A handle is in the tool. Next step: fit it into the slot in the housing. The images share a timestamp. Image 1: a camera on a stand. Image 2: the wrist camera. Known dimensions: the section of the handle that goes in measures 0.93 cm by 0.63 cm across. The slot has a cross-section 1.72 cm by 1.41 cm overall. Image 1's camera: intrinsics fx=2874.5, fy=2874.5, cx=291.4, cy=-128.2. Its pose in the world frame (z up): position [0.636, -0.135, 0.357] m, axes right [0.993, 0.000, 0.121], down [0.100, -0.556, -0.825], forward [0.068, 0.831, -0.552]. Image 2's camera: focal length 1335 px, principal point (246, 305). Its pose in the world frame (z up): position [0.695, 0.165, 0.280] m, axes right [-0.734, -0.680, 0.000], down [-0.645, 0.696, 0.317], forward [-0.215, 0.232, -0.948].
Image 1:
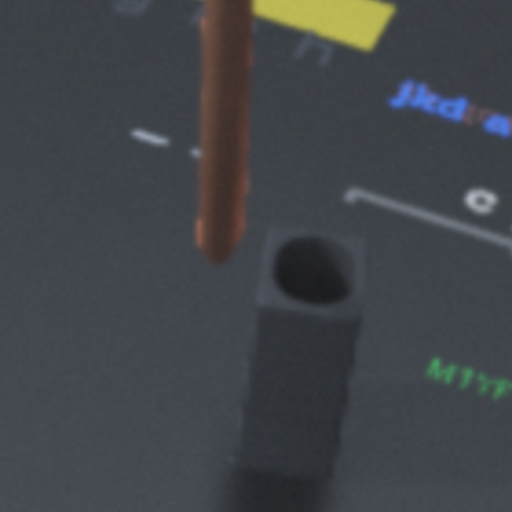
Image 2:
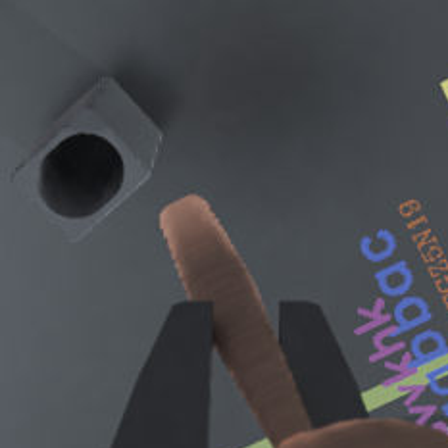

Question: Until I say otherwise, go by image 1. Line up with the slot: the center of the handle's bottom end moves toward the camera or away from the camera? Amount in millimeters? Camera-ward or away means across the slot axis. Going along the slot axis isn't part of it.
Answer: Away, 12.0 mm
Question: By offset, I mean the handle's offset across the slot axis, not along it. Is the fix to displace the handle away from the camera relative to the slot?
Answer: Yes
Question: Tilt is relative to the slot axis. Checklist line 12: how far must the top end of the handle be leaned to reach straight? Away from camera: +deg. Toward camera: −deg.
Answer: 8°
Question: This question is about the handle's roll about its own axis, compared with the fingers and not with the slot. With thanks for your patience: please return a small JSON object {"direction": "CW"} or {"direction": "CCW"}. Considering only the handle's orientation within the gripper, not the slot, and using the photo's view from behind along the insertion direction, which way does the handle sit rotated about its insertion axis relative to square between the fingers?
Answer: {"direction": "CCW"}
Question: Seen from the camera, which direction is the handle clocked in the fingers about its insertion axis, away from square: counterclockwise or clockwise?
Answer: counterclockwise
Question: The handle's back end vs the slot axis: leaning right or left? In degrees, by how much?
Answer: Left, 4°
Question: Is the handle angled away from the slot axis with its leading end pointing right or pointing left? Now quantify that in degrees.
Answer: Right, 4°
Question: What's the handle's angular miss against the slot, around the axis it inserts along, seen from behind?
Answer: 16 degrees clockwise
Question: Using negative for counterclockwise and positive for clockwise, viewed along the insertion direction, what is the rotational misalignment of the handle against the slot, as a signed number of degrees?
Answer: +16°
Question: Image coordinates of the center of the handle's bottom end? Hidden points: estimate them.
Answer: (220, 251)
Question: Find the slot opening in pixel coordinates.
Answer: (315, 270)
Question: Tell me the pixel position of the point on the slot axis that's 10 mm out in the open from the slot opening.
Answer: (322, 224)
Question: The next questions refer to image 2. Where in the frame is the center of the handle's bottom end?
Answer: (182, 211)
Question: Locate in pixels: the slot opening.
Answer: (80, 176)
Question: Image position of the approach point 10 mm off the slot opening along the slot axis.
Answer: (73, 188)
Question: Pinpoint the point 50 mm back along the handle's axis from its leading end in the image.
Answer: (218, 284)
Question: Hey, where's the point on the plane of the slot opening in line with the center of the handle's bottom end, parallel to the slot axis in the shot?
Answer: (185, 196)
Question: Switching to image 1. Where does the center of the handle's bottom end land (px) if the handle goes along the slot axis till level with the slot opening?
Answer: (213, 303)
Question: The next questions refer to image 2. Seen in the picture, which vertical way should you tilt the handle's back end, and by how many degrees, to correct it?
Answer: Down, 2°
